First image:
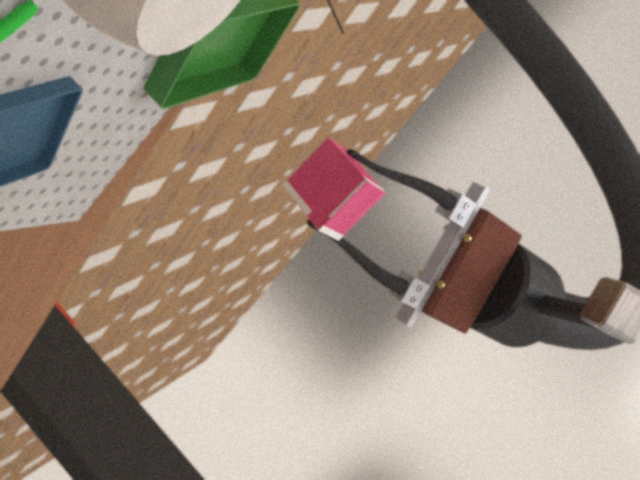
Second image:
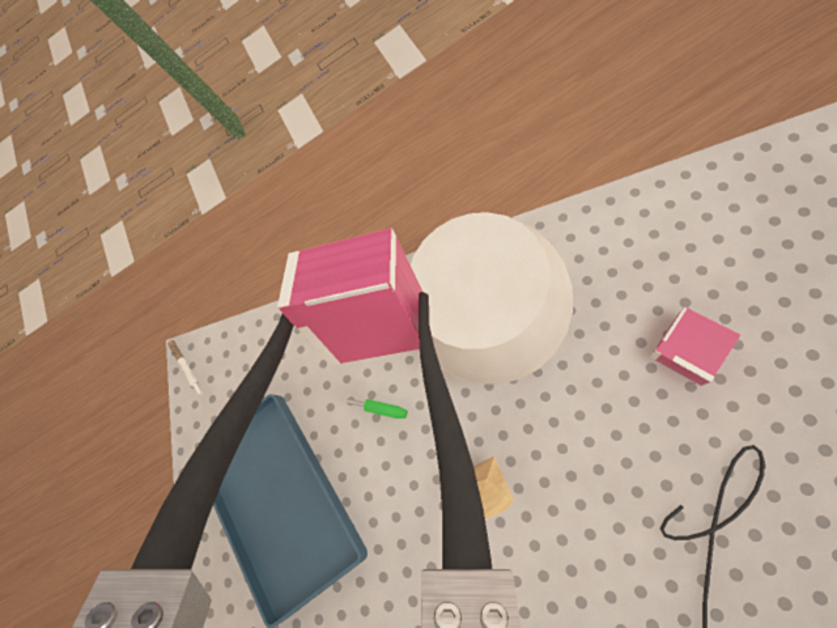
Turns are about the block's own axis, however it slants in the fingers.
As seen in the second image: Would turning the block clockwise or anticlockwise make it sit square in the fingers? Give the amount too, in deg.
18° clockwise
